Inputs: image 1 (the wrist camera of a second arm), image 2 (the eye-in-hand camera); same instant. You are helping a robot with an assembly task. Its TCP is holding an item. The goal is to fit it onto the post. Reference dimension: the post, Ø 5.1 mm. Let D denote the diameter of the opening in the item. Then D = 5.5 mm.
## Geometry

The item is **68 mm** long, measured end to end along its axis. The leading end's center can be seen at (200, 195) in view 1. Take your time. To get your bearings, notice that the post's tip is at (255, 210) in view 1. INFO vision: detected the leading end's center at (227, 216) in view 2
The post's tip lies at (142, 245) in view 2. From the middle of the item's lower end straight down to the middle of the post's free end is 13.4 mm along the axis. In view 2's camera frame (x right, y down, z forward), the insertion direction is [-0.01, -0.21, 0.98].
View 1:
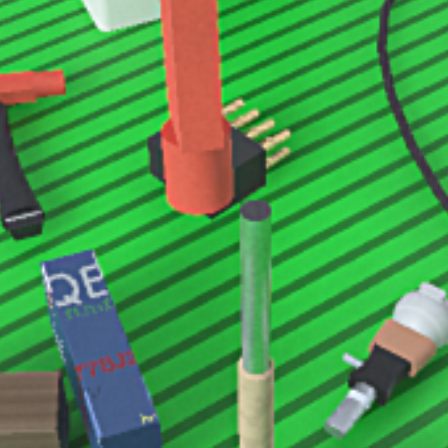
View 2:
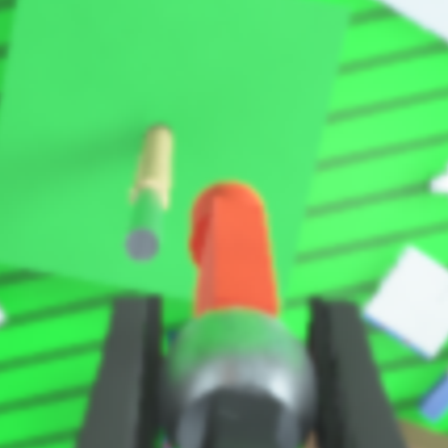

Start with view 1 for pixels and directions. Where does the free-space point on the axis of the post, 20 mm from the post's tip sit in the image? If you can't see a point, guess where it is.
(255, 112)
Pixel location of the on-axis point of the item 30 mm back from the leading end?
(187, 10)
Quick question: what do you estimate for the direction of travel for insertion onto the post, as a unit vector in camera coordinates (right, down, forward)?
[0.06, 0.73, 0.68]
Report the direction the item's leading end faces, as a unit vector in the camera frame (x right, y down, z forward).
[0.07, 0.81, 0.59]
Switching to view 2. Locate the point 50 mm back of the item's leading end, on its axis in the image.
(236, 390)
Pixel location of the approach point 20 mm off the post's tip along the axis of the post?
(136, 278)
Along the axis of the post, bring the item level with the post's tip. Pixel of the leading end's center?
(223, 198)
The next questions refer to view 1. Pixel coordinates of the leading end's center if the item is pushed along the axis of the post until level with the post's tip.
(203, 259)
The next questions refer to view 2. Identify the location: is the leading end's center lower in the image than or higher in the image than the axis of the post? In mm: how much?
higher, 6.8 mm
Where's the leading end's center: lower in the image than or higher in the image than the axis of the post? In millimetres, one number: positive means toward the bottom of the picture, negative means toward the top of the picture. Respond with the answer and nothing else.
-6.8
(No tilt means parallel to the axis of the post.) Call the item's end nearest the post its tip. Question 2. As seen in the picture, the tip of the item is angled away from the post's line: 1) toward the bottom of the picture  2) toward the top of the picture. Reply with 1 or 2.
2
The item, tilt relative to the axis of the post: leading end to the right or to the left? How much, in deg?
right, 2°
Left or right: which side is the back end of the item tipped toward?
Left
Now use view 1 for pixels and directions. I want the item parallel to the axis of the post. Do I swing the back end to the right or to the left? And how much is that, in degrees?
right, 1°
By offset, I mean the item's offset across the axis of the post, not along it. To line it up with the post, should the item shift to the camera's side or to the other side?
the other side
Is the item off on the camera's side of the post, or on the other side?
the camera's side
